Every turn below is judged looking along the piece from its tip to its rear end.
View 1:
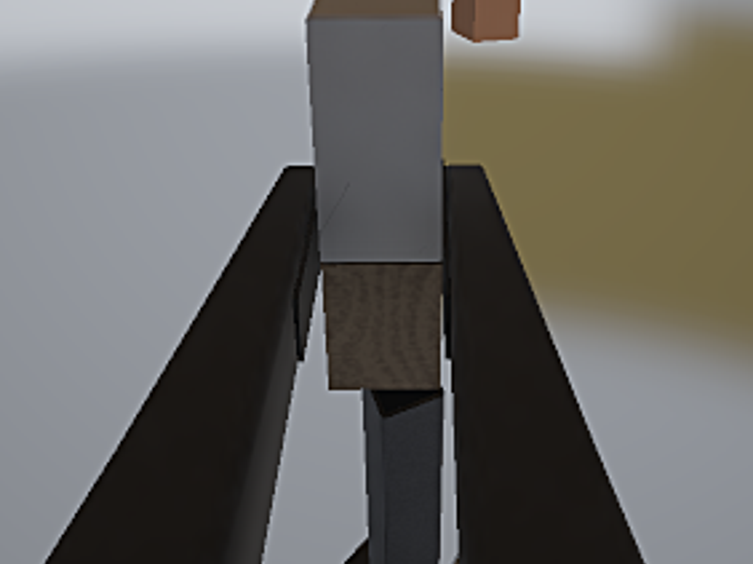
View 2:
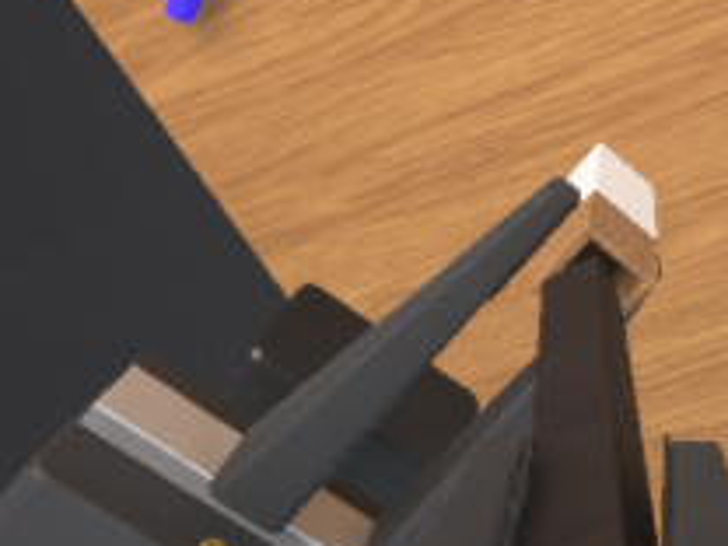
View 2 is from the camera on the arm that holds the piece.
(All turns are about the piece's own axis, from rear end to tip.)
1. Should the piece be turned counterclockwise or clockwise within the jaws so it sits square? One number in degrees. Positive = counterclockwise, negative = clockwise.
+26.8
